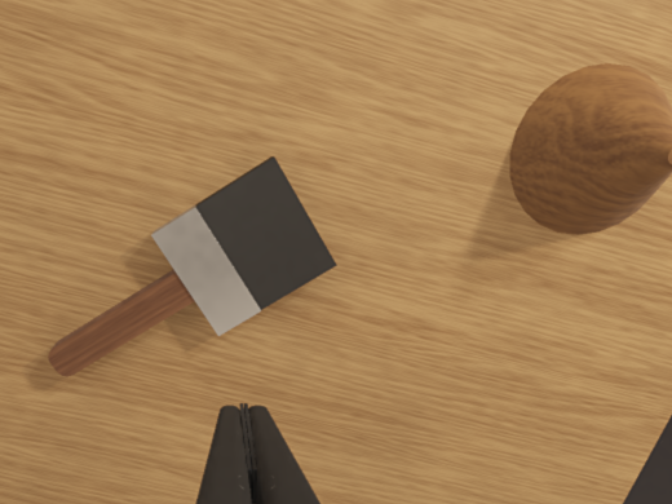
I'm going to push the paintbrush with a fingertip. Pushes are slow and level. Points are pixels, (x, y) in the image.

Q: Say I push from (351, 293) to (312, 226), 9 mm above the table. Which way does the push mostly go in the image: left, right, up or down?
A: up

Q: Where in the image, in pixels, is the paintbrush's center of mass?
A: (204, 272)

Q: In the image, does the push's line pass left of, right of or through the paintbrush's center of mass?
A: Right of it

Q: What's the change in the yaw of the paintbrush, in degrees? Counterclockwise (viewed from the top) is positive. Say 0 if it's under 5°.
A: 16
